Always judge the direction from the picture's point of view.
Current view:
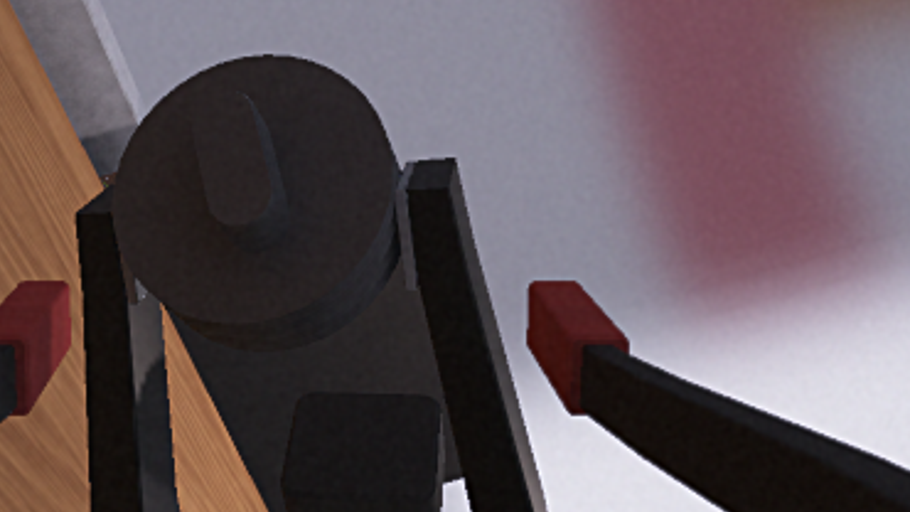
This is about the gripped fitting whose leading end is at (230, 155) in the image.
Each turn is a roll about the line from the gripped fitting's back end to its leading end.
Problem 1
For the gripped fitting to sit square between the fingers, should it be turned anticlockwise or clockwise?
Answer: Clockwise
